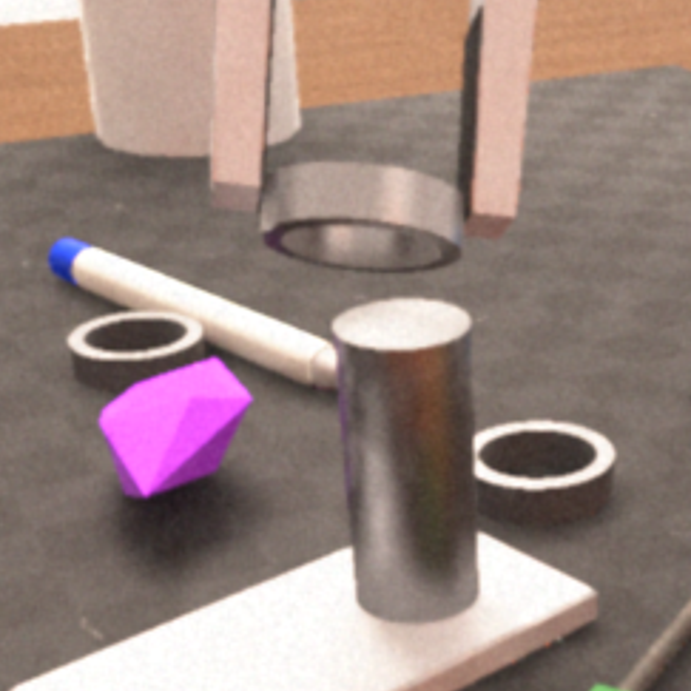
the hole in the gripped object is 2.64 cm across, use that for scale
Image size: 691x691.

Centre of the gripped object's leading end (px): (361, 248)
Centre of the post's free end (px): (401, 323)
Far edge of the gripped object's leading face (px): (357, 271)
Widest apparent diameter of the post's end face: 138 px
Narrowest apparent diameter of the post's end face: 48 px
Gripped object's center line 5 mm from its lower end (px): (363, 218)
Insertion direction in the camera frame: [0.00, 0.86, 0.51]
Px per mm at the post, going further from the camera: 2.1
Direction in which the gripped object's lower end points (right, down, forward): [-0.05, 1.00, -0.04]
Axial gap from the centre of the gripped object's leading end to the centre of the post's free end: 13 mm
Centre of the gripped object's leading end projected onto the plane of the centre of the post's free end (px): (367, 324)
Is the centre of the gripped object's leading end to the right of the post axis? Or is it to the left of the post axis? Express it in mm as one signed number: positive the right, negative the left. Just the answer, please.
-6
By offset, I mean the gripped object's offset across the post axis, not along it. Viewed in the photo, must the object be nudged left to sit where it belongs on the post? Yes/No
No
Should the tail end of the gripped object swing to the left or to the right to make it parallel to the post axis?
Left
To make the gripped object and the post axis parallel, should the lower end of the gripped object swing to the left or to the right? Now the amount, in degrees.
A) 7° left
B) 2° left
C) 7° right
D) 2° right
C
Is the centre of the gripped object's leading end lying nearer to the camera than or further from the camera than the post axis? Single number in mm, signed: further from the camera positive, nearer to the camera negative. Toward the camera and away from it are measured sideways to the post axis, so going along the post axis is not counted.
0
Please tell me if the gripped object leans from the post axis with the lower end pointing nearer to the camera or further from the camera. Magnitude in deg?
32° nearer
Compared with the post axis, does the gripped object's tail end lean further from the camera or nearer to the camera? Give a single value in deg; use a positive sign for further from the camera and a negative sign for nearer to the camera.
32
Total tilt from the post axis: 33°
